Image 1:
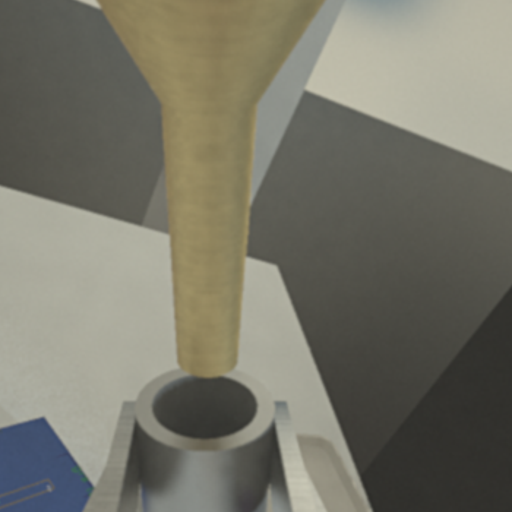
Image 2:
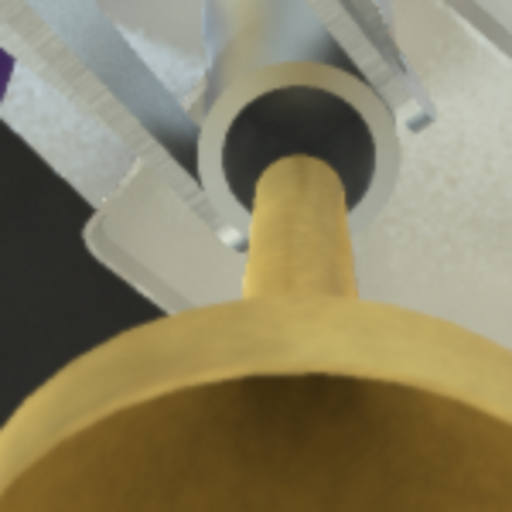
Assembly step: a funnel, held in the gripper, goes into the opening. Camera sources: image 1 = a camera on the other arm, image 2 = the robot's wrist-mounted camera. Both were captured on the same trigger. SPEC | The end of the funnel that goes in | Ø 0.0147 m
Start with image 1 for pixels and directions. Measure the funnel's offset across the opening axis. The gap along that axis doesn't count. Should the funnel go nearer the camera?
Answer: Yes
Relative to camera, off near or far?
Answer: Far
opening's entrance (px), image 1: [204, 404]
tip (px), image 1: [207, 359]
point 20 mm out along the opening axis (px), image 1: [204, 317]
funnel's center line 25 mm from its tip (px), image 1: [208, 237]
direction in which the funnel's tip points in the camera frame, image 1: [0.00, 0.83, 0.56]
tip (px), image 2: [299, 196]
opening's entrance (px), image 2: [299, 159]
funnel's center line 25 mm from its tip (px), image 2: [300, 285]
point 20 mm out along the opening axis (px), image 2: [299, 221]
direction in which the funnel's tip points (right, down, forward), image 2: [-0.02, -0.54, 0.84]
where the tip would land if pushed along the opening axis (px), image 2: [299, 166]
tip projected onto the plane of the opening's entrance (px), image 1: [207, 402]
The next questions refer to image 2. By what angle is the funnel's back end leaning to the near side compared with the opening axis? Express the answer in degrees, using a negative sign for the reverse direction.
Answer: 0
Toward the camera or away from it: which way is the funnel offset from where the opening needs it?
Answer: Away
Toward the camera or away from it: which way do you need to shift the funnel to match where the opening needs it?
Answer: Toward
